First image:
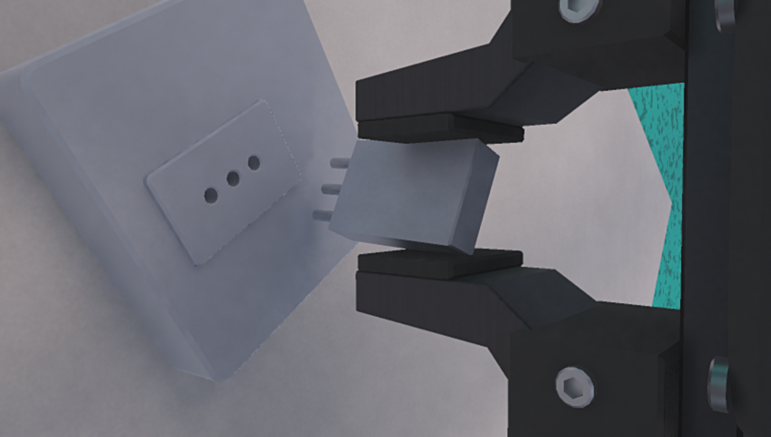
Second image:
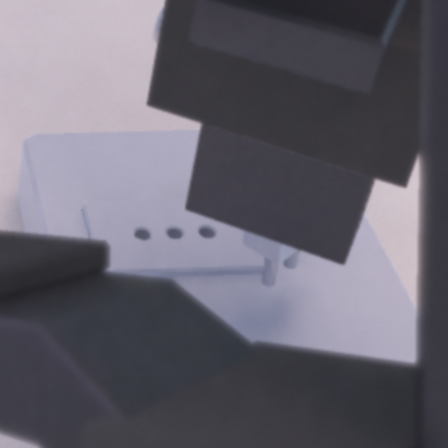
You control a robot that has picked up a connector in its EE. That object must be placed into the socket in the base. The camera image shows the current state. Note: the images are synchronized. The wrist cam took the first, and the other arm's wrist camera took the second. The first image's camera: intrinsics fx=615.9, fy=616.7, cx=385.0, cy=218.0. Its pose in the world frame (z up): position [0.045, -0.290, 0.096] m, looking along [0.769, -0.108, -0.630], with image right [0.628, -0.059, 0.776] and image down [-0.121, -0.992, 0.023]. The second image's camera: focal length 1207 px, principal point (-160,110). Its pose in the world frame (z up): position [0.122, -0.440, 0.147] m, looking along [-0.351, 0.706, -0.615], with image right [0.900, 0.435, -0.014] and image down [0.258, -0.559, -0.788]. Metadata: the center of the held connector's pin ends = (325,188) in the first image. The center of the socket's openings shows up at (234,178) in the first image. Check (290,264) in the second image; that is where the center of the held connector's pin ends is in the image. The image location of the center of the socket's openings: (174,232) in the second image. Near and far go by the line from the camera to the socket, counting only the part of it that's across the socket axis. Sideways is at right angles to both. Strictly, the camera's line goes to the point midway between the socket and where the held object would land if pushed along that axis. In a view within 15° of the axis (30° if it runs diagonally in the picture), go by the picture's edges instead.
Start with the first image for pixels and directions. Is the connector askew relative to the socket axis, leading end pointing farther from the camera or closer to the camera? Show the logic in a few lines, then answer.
If it were straight, the connector would be seen about 45° from end-on
It's seen about 40° from end-on
Its rear end leans 45 - 40 = 5° closer to the camera, so its leading end points farther from the camera
Answer: Farther
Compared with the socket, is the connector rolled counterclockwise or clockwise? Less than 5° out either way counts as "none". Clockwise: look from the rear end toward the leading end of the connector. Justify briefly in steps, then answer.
Across its leading end, its midline runs from (315,219) to (335,158)
Matched to the socket, that would run from (302,206) to (346,171)
So it's rolled about 36° counterclockwise
Answer: Counterclockwise
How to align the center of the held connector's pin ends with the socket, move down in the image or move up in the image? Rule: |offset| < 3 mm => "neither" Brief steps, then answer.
Leading end at (325,188), socket at (234,178)
Gap along the axis ≈ 3.2 mm
Pushed straight in, it lands at (313,188)
Its miss has a component of 11.4 px down in the image
Scale that way ≈ 5.77 px/mm
Offset = 11.4 / 5.77 = 2.0 mm
Answer: neither
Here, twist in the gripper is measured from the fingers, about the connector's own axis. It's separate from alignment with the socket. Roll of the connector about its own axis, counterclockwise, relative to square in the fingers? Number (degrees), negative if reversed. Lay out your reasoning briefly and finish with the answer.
Across its leading end, its midline runs from (315,219) to (335,158)
Square in the fingers, that would run from (324,221) to (326,155)
So it's rolled about 22° clockwise
Answer: -22
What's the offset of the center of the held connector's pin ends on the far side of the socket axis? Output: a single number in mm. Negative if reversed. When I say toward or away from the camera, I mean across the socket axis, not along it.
17.7
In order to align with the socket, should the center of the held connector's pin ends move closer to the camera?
Yes
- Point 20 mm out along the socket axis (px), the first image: (321,176)
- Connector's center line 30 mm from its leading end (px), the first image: (456,197)
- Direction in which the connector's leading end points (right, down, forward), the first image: [-0.71, -0.08, 0.70]
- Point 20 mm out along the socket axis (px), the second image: (196,133)
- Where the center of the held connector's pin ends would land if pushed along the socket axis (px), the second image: (285,279)
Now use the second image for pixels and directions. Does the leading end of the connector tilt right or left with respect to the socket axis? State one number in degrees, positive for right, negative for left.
6
